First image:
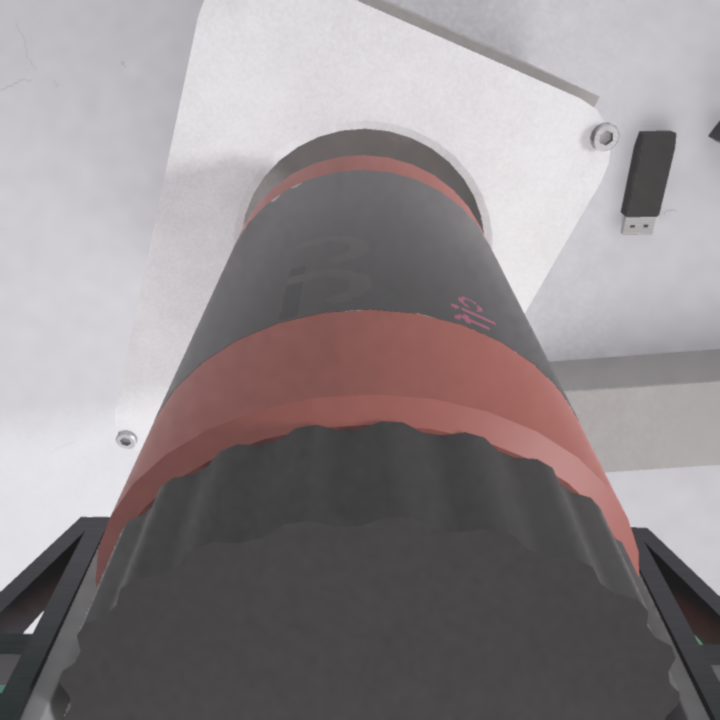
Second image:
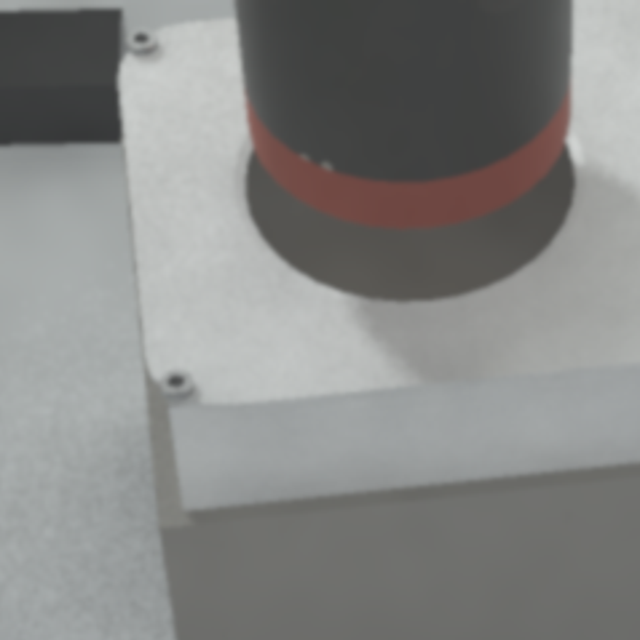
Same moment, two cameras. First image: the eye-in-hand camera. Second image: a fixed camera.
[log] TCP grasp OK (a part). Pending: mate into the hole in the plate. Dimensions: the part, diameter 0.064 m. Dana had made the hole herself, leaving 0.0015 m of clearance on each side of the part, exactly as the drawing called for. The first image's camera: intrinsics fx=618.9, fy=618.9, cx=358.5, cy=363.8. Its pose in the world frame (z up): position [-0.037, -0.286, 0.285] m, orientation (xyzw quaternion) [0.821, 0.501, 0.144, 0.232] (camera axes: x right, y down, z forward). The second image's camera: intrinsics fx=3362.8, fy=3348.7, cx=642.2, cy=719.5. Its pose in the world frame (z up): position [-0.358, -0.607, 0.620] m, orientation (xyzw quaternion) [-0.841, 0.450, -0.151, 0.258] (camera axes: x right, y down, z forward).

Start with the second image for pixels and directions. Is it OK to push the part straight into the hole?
Yes. It's lined up and straight, so guide it straight in.
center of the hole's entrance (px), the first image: (363, 257)
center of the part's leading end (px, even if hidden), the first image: (361, 283)
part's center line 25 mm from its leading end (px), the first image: (362, 331)
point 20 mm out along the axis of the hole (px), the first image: (363, 287)
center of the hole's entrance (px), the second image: (410, 175)
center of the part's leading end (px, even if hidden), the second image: (409, 117)
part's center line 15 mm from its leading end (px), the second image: (407, 61)
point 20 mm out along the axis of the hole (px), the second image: (406, 104)
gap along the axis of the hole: 16.9 mm
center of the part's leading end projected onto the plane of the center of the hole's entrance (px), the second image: (412, 177)
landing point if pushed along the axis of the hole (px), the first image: (361, 258)
